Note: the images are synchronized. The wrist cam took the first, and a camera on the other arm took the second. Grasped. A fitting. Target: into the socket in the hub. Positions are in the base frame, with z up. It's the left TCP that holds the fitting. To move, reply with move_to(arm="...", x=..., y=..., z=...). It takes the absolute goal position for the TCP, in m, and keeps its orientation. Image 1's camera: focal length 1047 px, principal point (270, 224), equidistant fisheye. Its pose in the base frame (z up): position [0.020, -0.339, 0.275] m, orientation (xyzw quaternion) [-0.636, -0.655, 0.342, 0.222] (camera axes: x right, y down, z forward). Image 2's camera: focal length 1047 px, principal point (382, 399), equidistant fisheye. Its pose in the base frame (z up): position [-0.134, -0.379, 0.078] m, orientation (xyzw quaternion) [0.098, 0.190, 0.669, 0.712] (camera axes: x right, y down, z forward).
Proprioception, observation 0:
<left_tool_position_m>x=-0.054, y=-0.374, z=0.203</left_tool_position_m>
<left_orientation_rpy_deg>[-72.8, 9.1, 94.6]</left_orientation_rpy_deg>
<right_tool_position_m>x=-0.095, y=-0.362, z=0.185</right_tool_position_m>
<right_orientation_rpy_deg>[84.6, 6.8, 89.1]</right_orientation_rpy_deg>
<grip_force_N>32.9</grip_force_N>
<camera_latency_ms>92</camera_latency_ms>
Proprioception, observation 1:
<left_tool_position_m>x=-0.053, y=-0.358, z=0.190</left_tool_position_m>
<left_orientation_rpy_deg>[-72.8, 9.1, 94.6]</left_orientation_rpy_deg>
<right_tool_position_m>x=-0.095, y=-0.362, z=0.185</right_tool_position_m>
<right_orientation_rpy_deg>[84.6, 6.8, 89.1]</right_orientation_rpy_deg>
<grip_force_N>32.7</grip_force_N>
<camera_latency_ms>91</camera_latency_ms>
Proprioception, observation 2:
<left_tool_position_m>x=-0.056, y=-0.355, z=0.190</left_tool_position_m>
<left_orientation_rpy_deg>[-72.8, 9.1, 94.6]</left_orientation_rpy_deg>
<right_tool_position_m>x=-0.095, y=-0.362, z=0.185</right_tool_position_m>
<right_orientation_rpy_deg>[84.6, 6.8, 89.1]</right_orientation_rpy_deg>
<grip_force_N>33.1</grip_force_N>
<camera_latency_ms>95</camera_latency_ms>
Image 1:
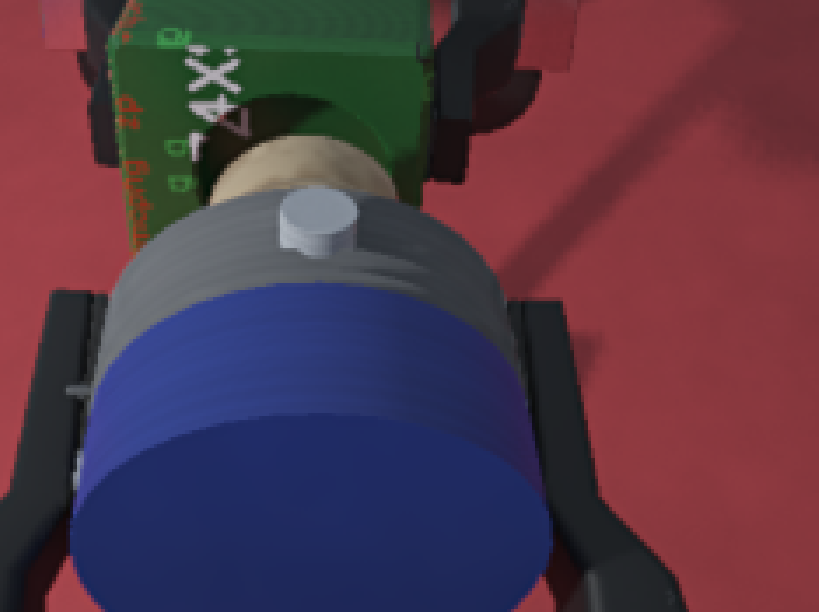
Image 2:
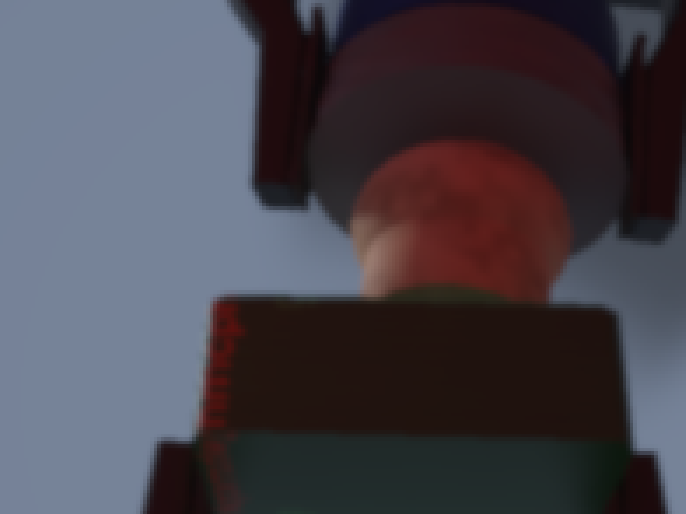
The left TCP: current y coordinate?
-0.355
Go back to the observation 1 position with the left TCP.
move_to(arm="left", x=-0.053, y=-0.358, z=0.190)
